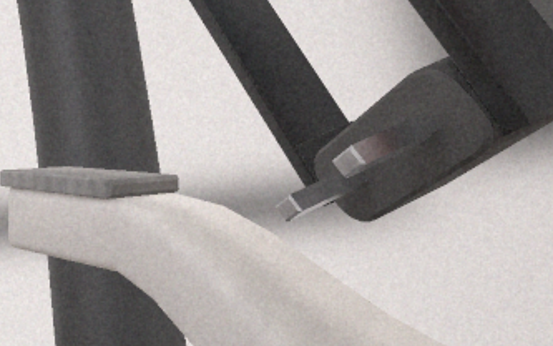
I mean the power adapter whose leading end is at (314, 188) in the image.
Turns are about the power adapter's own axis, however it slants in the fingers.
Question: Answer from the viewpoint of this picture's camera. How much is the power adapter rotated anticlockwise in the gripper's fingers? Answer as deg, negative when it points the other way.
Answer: +9
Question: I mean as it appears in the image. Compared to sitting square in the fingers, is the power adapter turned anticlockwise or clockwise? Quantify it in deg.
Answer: 9° anticlockwise
